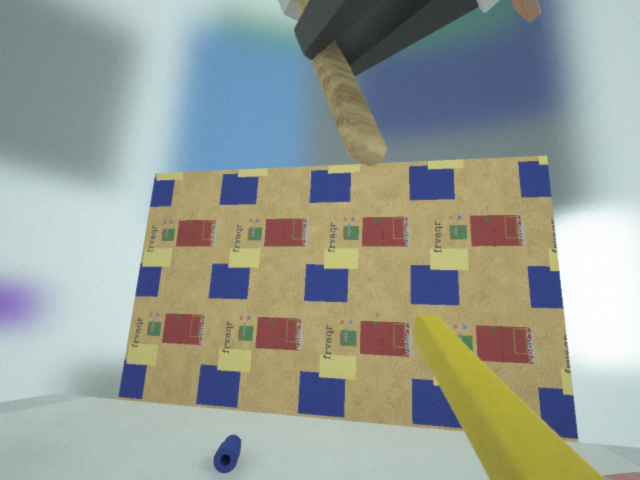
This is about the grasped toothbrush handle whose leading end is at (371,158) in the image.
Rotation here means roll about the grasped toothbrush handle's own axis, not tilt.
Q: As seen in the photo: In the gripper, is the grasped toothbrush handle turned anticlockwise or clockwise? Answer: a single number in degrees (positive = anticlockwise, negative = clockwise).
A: 16
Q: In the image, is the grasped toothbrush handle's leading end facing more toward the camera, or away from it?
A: Toward
